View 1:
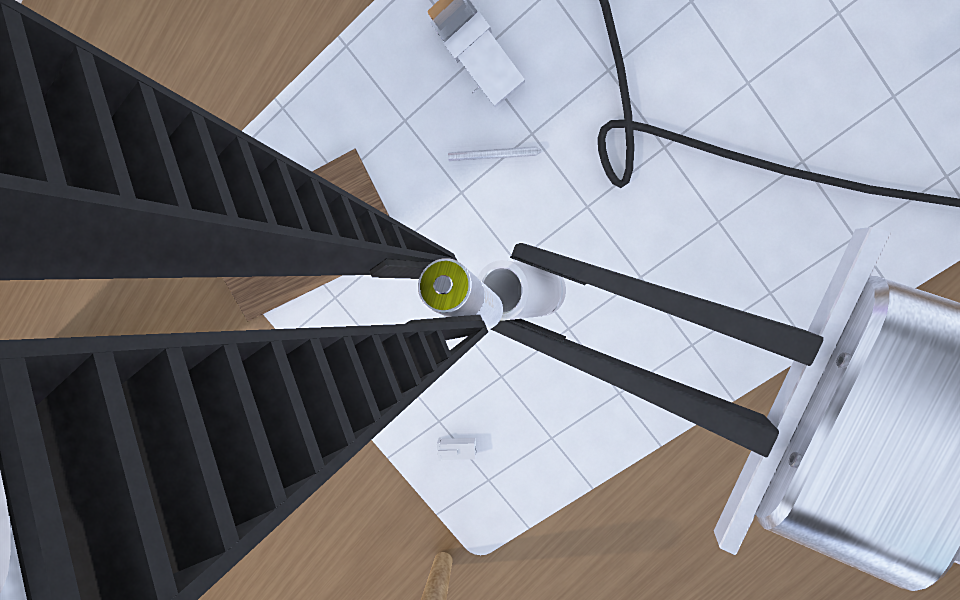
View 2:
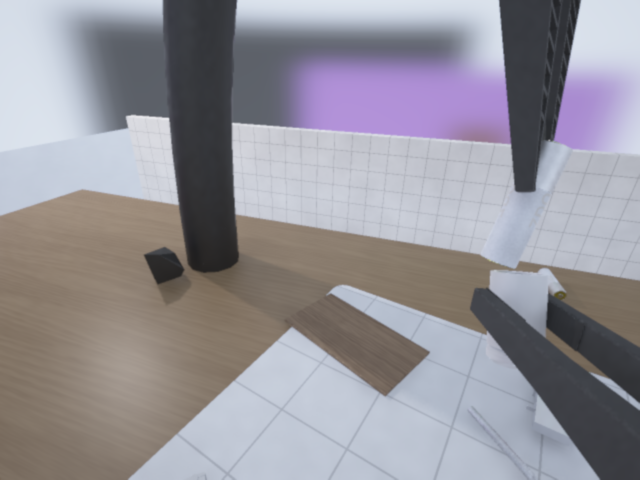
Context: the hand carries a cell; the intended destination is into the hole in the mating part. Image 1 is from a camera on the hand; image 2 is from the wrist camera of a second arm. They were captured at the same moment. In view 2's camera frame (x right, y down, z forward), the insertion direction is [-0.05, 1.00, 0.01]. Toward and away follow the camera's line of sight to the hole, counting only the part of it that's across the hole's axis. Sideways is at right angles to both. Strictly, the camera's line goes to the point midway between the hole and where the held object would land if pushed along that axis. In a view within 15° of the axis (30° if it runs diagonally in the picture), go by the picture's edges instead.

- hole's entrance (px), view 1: (500, 290)
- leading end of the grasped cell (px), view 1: (482, 310)
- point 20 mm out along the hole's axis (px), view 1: (471, 290)
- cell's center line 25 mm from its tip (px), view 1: (466, 299)
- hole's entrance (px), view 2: (518, 272)
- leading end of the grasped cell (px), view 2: (497, 261)
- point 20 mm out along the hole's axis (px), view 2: (521, 224)
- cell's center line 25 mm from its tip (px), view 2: (523, 205)
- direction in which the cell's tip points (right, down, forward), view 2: [-0.32, 0.92, 0.22]
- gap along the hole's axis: 4 mm
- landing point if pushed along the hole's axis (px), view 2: (496, 271)
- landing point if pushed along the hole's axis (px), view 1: (488, 309)

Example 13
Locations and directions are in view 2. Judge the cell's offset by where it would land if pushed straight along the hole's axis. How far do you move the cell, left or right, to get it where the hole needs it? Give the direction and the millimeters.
8 mm right

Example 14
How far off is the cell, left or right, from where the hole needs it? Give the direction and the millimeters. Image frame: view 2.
8 mm left

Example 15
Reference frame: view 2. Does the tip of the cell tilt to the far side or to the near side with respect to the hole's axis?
far side

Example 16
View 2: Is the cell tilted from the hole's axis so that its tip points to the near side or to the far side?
far side

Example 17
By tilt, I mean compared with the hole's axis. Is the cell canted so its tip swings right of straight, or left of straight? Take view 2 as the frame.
Left

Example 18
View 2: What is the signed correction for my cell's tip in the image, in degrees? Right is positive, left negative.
20°

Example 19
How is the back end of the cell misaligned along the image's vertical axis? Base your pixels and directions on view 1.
Tilted up

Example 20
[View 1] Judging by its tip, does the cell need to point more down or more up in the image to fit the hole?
up

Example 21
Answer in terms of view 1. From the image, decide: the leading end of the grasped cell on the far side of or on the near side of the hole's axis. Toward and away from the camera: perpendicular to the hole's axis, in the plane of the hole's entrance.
far side

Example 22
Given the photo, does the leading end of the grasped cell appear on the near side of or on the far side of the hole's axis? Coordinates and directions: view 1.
far side
